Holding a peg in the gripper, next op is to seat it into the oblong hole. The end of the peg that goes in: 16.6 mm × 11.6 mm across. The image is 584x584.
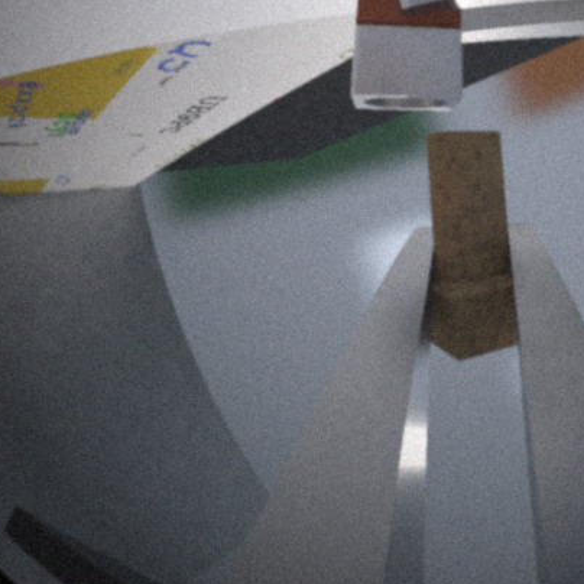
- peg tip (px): x=463, y=134
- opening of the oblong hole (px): x=405, y=103
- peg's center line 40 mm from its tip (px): x=477, y=314
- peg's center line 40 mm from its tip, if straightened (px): x=469, y=314
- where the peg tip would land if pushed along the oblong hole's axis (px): x=463, y=109
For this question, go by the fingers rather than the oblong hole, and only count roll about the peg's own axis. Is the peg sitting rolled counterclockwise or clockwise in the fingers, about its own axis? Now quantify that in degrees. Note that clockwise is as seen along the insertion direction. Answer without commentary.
clockwise, 32°
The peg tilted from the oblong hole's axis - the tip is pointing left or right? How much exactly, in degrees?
left, 3°
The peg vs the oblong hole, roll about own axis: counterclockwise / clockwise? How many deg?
clockwise, 18°
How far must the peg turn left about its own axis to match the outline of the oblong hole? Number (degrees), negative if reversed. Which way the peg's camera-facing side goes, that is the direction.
18
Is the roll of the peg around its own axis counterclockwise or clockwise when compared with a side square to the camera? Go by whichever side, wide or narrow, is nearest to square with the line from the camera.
clockwise
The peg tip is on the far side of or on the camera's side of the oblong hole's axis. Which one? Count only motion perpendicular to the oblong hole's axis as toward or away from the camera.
far side
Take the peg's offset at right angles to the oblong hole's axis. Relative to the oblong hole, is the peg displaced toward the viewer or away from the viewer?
Away from the viewer
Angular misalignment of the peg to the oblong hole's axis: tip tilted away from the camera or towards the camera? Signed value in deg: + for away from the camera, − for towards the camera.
1
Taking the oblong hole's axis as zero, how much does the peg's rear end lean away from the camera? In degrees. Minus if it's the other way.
-1
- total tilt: 3°
